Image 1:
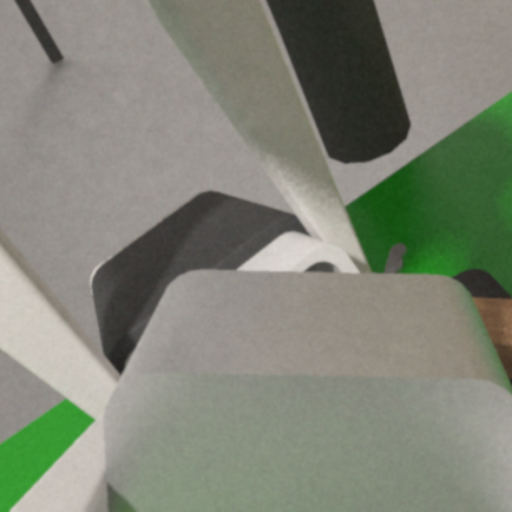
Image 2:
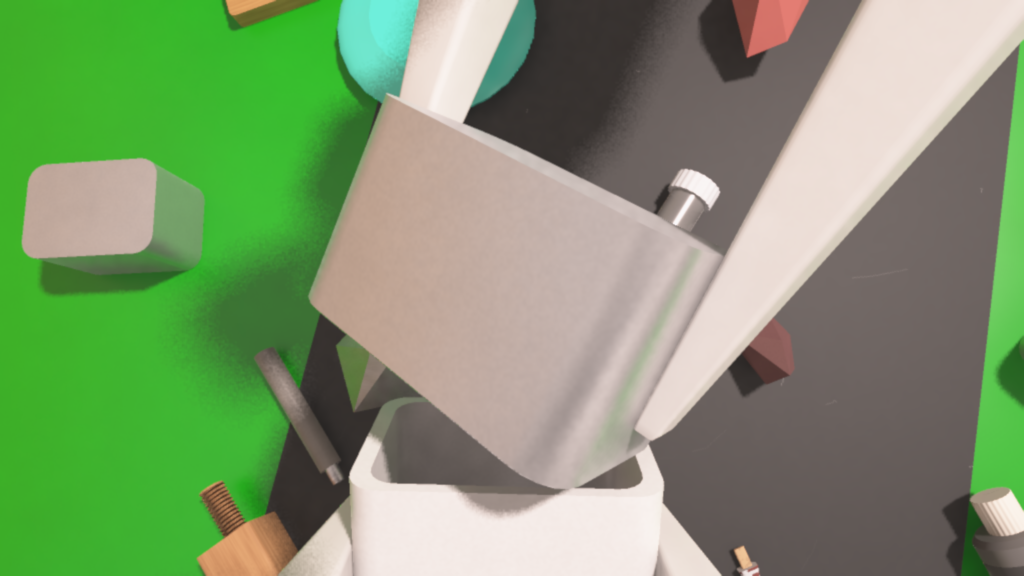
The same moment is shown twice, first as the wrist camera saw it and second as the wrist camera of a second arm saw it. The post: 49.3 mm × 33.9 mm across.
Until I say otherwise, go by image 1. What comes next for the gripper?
Swing the gripped workpiece's tail end 19° right and 13° toward the top of the picture, pivoting on its leading end. Roll it 35° counterclockwise, as seen from its tail end. Shift the gripped workpiece 2.1 mm left and 5.4 mm toward the bottom of the picture. Then guide it straight on.
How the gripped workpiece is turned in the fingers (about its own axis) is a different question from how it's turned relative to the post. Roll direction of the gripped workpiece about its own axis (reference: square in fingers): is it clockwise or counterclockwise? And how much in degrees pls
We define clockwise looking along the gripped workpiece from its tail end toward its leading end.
0°
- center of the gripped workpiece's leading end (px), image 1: (317, 373)
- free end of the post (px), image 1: (283, 381)
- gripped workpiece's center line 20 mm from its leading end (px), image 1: (315, 442)
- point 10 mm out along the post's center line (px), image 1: (298, 397)
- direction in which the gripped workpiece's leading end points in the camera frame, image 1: [-0.01, -0.25, 0.97]
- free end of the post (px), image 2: (507, 439)
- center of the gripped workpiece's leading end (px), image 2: (480, 368)
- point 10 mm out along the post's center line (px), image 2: (509, 387)
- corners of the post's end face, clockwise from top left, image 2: (386, 396), (631, 402), (670, 498), (341, 489)
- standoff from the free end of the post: 14.5 mm
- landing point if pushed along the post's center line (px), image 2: (479, 448)
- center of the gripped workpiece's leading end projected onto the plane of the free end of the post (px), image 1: (293, 352)
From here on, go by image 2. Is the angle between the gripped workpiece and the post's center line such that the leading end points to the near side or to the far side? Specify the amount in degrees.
1° to the far side
